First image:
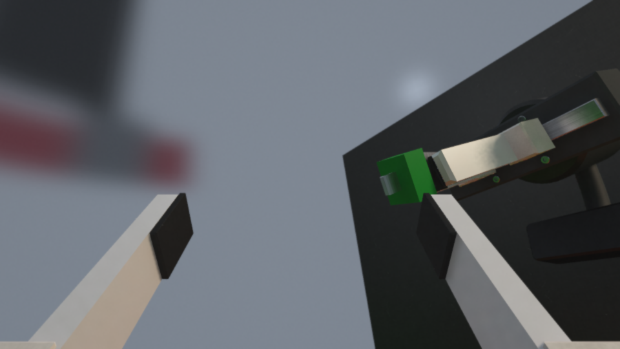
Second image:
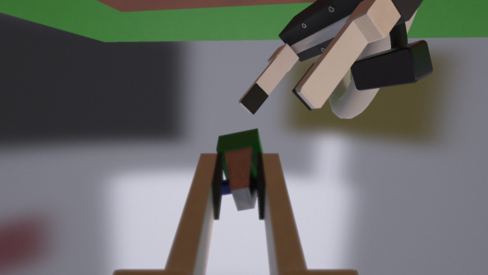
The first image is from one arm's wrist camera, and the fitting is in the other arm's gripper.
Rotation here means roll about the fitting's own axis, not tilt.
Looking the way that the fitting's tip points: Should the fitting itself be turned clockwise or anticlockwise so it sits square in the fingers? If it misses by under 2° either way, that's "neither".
Clockwise

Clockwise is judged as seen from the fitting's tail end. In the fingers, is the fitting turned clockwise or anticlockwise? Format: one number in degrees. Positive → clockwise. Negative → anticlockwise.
-13

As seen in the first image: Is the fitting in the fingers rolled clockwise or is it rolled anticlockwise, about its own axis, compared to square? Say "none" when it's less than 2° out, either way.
Clockwise

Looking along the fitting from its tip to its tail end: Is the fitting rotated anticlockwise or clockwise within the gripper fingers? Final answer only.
Clockwise
